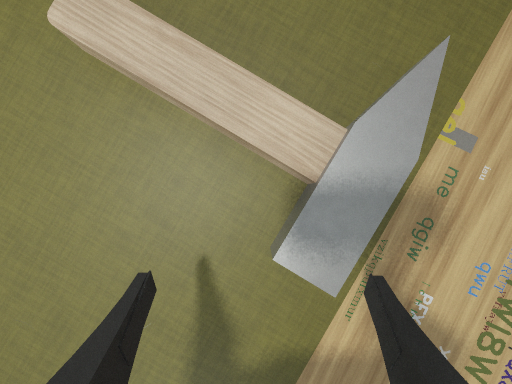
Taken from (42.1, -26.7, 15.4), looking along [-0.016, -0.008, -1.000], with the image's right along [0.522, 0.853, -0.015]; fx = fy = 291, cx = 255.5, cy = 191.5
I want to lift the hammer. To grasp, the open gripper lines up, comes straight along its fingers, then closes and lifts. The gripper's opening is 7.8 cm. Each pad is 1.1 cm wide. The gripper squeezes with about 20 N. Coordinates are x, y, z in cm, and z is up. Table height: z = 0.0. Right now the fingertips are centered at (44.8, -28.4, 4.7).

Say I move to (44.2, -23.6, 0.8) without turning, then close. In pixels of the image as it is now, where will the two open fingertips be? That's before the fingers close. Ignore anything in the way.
(257, 197) and (413, 199)

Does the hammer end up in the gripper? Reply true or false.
true

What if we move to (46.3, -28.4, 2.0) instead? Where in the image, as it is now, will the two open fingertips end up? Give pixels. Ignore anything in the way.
(192, 291) and (362, 293)

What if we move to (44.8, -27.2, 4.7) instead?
(180, 264) and (393, 266)

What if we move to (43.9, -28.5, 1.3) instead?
(166, 245) and (327, 247)

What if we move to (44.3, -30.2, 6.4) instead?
(76, 314) and (327, 318)

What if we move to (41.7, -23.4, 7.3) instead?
(213, 119) and (494, 121)
